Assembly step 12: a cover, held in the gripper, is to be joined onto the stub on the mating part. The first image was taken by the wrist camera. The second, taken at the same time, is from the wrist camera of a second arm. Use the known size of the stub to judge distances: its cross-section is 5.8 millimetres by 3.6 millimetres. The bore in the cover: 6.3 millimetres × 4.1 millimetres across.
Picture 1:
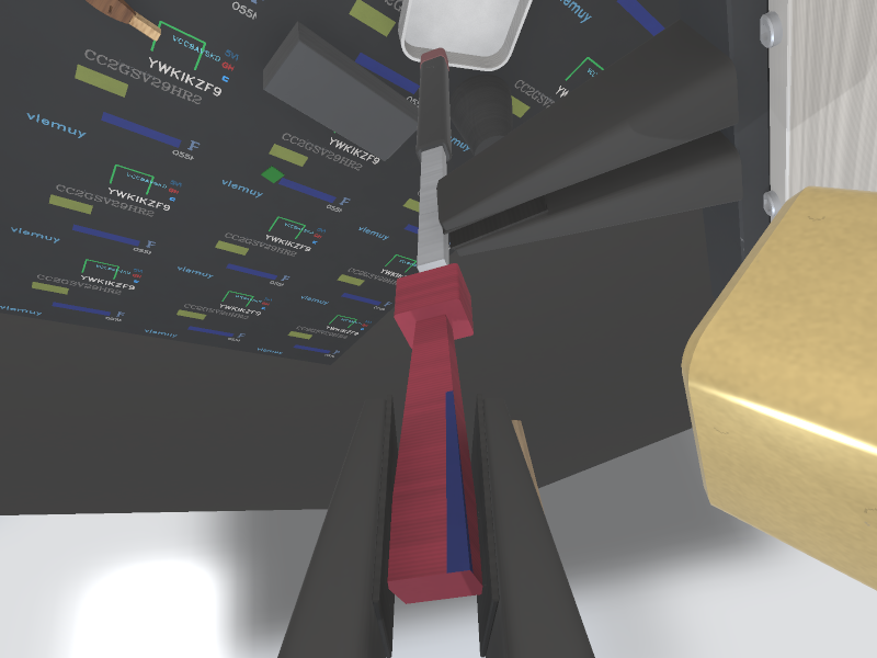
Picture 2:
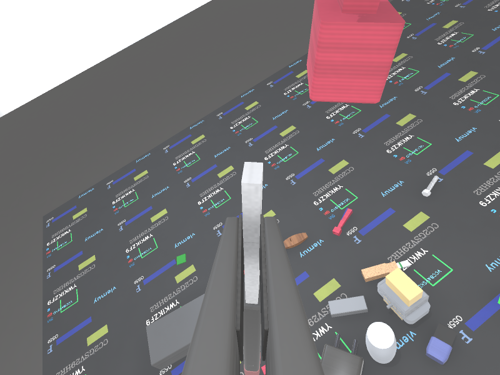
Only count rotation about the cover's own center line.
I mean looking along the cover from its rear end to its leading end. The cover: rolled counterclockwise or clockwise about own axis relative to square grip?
counterclockwise
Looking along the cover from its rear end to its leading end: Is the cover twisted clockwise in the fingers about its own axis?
no
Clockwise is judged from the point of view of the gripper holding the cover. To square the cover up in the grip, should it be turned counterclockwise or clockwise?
clockwise
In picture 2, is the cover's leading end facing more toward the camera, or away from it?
away
